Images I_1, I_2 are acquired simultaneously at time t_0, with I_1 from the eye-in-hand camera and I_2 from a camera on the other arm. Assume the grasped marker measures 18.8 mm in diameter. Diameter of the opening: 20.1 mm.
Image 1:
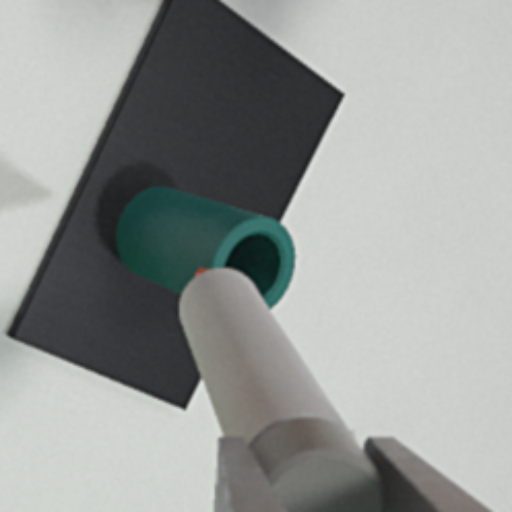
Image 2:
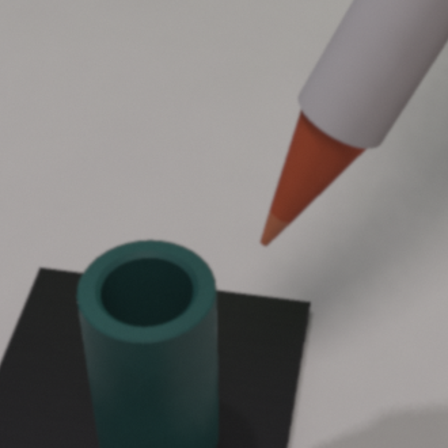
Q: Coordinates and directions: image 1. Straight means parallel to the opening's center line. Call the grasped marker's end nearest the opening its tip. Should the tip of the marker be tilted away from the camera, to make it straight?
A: No

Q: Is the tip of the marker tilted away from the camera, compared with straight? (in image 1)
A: Yes

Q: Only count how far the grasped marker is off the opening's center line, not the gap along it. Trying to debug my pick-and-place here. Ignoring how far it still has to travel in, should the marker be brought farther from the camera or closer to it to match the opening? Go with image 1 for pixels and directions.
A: Farther

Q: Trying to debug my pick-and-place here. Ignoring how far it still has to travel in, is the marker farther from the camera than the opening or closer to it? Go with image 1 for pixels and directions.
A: Closer

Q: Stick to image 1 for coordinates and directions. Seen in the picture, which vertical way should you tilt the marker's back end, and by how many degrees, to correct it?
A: Up, 10°

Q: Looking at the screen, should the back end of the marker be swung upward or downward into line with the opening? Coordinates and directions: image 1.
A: upward
